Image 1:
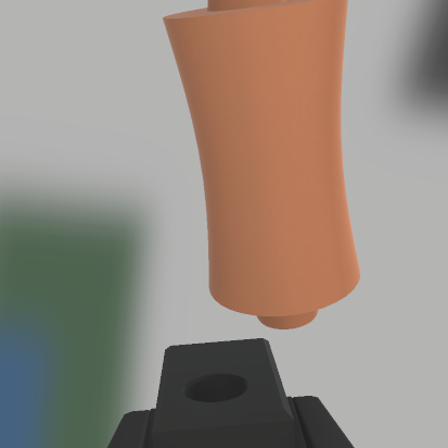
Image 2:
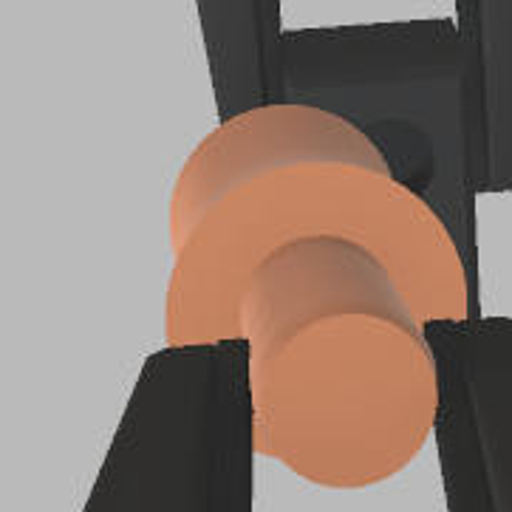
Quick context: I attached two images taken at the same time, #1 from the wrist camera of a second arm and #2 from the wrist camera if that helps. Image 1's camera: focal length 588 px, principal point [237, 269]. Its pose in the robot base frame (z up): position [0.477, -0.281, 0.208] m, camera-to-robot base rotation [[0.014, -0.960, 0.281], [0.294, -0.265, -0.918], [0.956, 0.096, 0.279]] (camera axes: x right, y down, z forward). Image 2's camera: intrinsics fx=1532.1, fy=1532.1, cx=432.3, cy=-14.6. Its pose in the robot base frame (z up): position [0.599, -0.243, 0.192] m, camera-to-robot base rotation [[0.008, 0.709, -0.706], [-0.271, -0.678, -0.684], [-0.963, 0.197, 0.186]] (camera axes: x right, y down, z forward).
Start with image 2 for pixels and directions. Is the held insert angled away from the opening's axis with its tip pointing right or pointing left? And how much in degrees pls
5° left

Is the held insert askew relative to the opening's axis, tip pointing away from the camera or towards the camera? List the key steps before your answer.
Tip at [281, 206]
50 mm back along its center line: [322, 322]
If it were straight, that would be at [282, 461]
The difference has a component of 124.1 px towards the camera
At about 11.48 px/mm, that's 124.1 / 11.48 = 10.8 mm
Its rear end leans asin(10.8 / 50) = 12° that way, so its tip points away from the camera
Final answer: away

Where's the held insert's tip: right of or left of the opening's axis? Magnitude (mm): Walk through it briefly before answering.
Tip at [281, 206], opening at [389, 162]
Gap along the axis ≈ 12.4 mm
Pushed straight in, it lands at [280, 164]
Its miss has a component of 108.2 px left
Scale that way ≈ 8.5 px/mm
Offset = 108.2 / 8.5 = 12.7 mm
Final answer: 12.7 mm left

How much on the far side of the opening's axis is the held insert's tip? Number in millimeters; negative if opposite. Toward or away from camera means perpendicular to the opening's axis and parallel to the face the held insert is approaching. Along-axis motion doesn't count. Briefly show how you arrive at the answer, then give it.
Image 2: tip at [281, 206], opening at [389, 162]
Image 1: tip at [287, 313], opening at [215, 387]
Let g be the gap along the axis, d the offset away from image 2's camera, and s the offset to the right in image 2
s ≈ -12.7 mm
In image 2 it looks 2.5 mm out along the axis: 0.38 g + 0.92 d + 0.09 s = 2.5
In image 1 it looks 10.8 mm out along the axis: 0.91 g + 0.42 d - 0.01 s = 10.8
Solving: g = 12.2 mm, d = -1.1 mm
Final answer: -1.1
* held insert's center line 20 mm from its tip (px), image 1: [275, 199]
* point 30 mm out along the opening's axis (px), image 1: [201, 212]
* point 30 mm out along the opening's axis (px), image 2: [410, 274]
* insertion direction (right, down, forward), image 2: [-0.10, -0.26, 0.96]
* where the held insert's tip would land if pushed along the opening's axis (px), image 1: [290, 382]

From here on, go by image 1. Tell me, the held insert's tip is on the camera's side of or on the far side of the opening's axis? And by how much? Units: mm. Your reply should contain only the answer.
0.2 mm to the camera's side
